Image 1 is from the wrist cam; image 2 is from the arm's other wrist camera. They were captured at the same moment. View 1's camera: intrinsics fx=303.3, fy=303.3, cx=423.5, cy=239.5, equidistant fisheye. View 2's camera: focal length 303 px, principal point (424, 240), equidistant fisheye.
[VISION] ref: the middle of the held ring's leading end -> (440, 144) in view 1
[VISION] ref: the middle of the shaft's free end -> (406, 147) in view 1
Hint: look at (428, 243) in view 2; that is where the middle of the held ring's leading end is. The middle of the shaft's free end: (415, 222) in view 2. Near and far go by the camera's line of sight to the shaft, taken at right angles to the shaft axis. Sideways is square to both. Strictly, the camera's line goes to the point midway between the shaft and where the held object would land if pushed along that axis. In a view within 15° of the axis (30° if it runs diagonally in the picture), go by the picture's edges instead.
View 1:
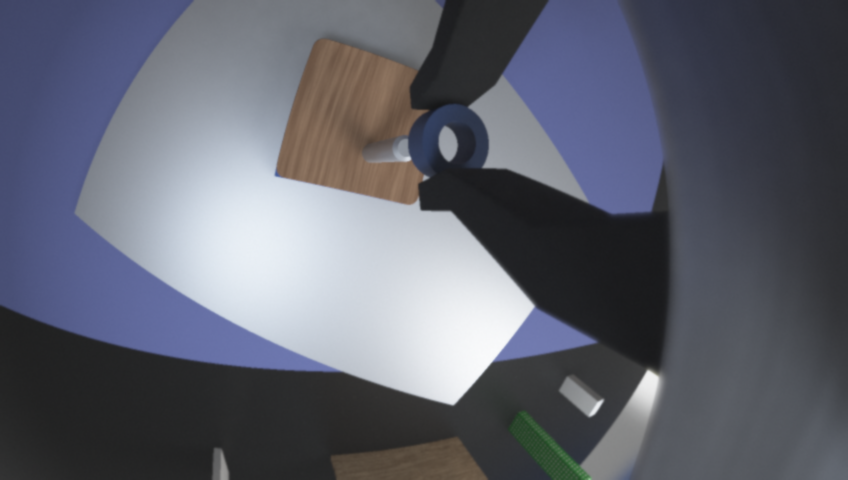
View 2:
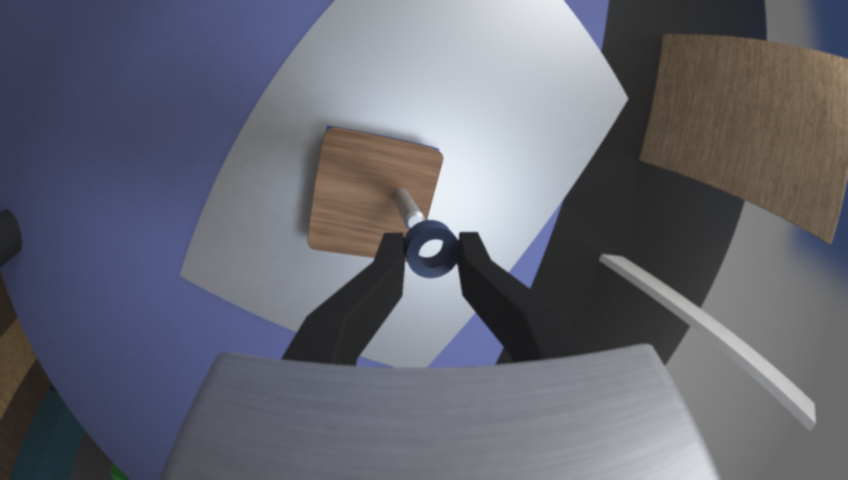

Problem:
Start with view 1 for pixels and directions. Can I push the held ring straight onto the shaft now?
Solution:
Yes. It's lined up and straight, so slide it straight on.
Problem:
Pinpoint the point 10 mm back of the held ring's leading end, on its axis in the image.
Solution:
(454, 142)
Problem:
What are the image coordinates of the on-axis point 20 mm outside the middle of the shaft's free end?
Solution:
(425, 145)
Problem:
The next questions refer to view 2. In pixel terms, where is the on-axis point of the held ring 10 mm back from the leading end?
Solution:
(433, 252)
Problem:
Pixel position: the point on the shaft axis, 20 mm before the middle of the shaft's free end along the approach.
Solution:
(422, 234)
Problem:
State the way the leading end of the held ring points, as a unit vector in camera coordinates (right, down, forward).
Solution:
[-0.22, -0.38, 0.90]
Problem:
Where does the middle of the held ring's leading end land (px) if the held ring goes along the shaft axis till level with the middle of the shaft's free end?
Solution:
(415, 222)
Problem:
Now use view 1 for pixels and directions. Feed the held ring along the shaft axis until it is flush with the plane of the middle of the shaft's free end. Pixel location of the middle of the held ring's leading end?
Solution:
(407, 148)
